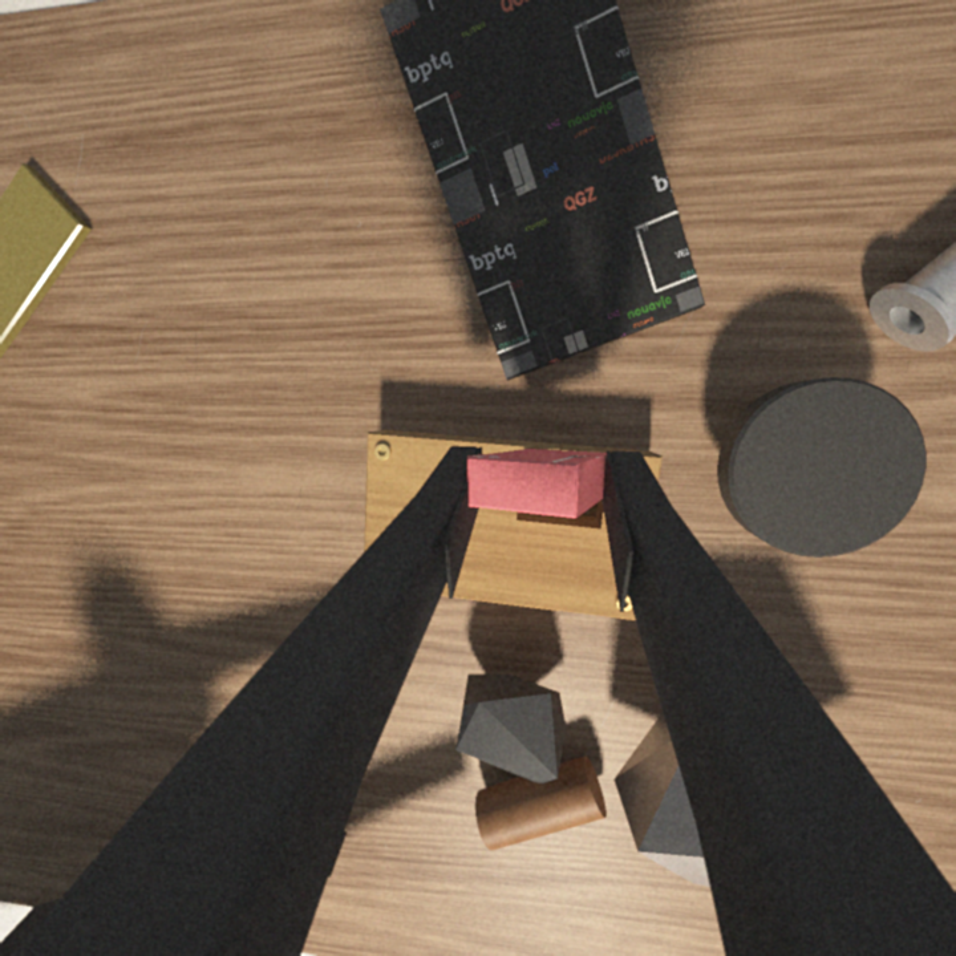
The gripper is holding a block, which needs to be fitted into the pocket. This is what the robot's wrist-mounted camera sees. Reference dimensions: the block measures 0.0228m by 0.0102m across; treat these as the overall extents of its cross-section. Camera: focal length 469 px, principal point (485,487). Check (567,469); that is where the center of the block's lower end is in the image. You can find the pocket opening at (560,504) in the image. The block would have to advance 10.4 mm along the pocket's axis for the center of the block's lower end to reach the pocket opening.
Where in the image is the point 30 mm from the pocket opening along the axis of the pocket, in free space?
(562,529)
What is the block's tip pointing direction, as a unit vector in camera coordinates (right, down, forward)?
[0.41, -0.12, 0.90]
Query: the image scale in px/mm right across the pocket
3.5
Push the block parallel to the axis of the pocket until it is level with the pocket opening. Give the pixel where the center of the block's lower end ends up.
(566,465)
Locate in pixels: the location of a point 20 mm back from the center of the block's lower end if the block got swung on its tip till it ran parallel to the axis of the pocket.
(570,480)
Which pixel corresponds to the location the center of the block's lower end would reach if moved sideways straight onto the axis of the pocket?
(561,511)
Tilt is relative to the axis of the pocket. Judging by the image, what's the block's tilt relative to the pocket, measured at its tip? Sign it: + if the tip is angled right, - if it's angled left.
16°
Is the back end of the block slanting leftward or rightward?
It slants leftward.
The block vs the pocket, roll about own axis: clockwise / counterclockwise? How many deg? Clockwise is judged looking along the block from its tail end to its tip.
3 deg counterclockwise
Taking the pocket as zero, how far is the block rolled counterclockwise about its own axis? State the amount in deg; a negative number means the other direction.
+3
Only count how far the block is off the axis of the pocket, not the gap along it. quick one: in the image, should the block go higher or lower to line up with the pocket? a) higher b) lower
b
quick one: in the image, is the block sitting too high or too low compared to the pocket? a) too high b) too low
a
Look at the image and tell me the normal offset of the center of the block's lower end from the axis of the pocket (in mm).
11.5
